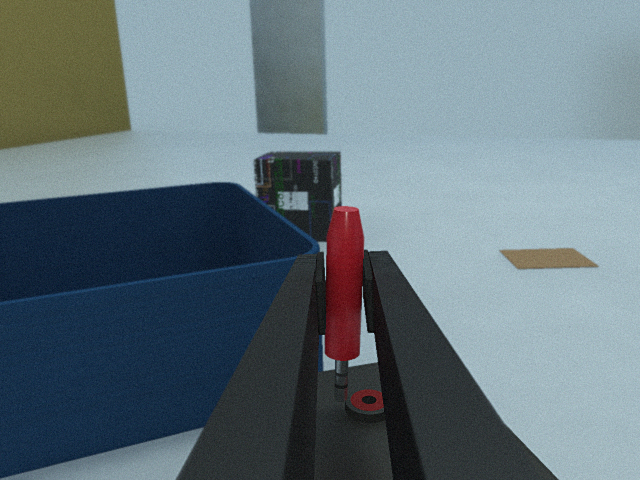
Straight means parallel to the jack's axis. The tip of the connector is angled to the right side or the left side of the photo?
It is angled to the left side.

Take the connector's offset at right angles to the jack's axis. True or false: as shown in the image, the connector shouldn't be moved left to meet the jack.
True

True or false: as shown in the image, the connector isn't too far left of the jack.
False

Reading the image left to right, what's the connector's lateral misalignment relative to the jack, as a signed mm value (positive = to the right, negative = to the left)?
-7.5 mm
